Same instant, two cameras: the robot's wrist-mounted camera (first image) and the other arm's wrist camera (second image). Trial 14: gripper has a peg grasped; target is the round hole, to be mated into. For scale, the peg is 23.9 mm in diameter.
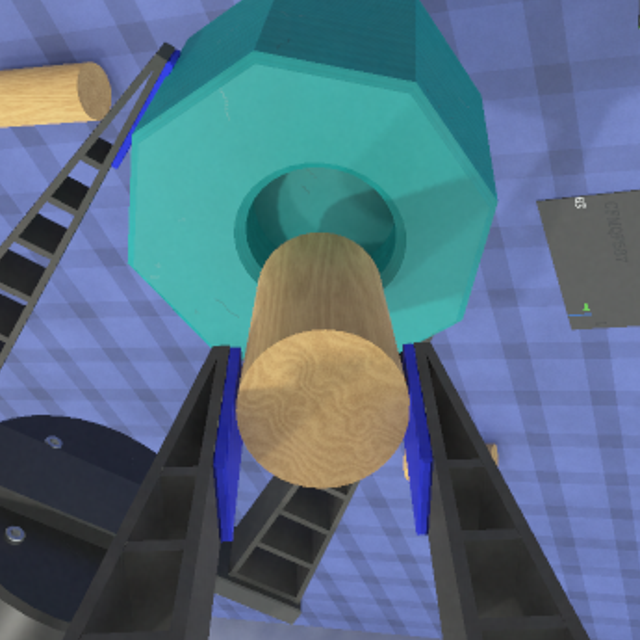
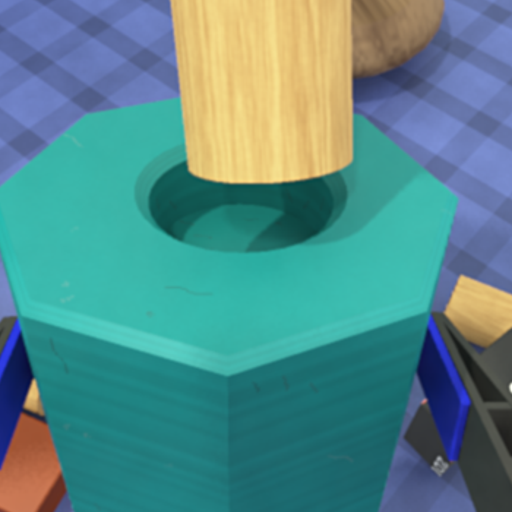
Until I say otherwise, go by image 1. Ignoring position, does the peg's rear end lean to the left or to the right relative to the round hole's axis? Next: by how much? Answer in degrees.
Right, 3°
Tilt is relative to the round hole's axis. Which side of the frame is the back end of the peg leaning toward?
Right
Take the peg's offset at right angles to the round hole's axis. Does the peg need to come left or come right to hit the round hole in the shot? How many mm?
Left, 1.5 mm
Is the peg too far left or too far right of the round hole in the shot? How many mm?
Right, 1.5 mm
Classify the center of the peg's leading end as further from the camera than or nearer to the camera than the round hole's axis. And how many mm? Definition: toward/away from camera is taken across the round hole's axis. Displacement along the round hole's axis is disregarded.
Further, 6.6 mm
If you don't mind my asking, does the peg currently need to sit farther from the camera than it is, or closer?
closer
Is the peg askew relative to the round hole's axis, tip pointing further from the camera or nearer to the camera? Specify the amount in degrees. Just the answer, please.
Further, 18°
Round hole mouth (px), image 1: [320, 240]
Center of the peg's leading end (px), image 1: [320, 292]
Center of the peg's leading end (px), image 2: [270, 160]
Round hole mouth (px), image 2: [241, 187]
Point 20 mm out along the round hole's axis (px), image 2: [242, 66]
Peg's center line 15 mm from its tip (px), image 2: [263, 52]
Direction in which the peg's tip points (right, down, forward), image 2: [0.06, 0.91, 0.41]
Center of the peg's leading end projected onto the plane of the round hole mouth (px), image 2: [268, 206]
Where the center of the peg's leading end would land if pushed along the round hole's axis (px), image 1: [323, 269]
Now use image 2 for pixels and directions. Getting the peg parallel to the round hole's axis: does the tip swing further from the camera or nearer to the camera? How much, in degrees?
Further, 17°
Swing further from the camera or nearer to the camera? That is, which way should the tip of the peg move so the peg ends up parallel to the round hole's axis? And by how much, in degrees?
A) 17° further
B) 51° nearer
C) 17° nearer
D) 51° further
A
